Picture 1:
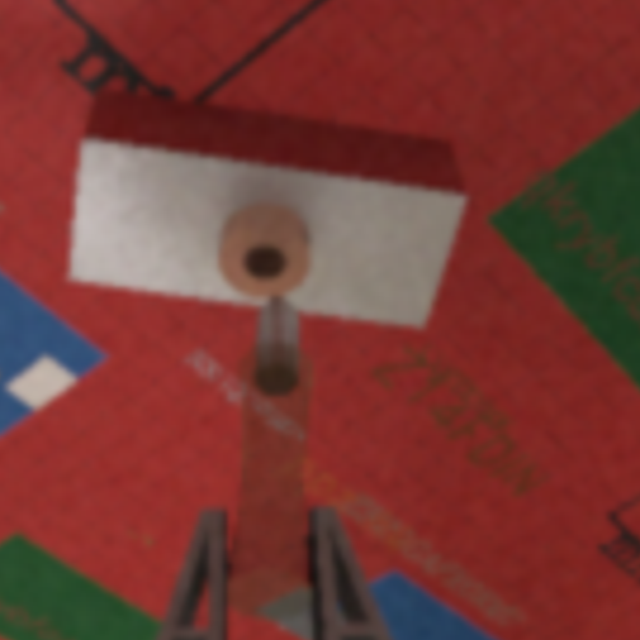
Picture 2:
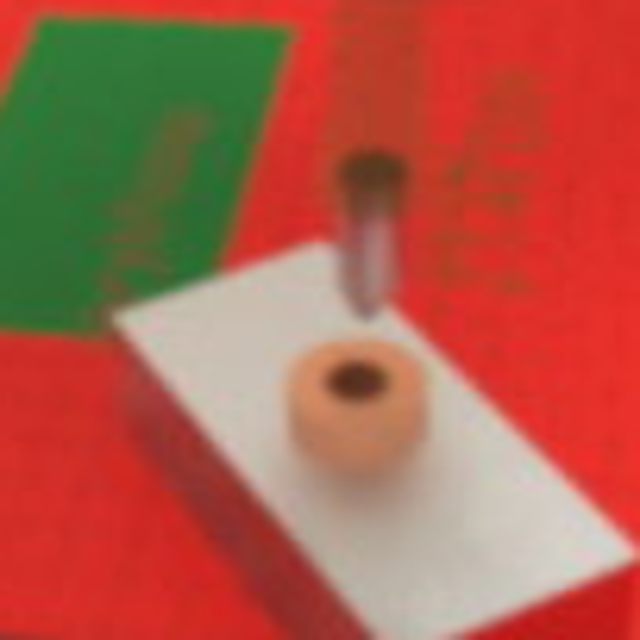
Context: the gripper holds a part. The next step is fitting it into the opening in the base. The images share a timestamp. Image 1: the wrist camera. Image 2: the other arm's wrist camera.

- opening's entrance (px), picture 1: (264, 262)
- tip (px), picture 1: (278, 302)
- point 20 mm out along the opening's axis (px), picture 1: (264, 335)
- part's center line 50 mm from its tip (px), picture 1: (270, 531)
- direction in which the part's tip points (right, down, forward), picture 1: [0.04, -0.57, 0.82]
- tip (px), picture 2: (366, 311)
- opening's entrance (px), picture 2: (357, 381)
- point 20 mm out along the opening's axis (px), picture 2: (354, 239)
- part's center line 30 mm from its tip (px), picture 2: (378, 82)
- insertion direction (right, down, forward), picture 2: [0.05, 0.72, 0.69]
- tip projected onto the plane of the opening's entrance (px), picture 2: (366, 358)
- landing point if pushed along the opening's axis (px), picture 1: (278, 278)

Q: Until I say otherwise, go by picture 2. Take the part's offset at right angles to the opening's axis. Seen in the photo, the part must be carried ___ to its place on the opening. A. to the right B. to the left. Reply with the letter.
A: B

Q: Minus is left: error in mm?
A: 1.2 mm

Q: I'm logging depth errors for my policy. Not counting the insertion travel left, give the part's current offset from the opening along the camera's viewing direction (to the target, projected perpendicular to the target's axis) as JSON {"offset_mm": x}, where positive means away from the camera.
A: {"offset_mm": 4.2}

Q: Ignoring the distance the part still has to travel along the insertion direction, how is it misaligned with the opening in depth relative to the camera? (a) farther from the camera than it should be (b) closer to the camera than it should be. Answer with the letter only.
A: a

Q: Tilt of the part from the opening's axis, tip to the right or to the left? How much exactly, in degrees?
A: left, 3°

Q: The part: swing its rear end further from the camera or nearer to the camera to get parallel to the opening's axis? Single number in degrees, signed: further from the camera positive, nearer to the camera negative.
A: 0
